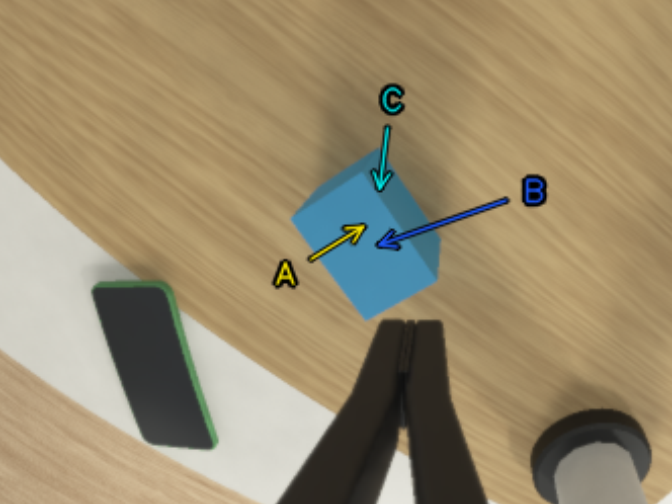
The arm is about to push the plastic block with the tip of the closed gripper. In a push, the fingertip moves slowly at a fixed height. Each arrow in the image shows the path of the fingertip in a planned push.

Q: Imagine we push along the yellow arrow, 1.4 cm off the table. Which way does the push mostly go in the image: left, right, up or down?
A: right

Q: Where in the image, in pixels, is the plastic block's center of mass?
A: [372, 230]

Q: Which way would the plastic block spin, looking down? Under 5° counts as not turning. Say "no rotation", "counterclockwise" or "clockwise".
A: no rotation
